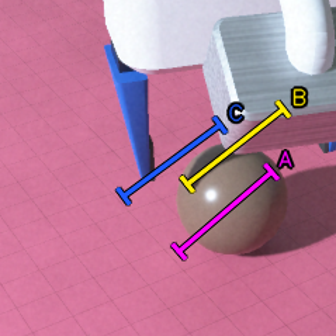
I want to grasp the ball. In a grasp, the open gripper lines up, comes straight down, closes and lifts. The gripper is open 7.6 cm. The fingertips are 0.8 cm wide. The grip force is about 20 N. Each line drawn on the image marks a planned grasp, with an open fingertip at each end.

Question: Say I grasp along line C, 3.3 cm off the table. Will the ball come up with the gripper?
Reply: No
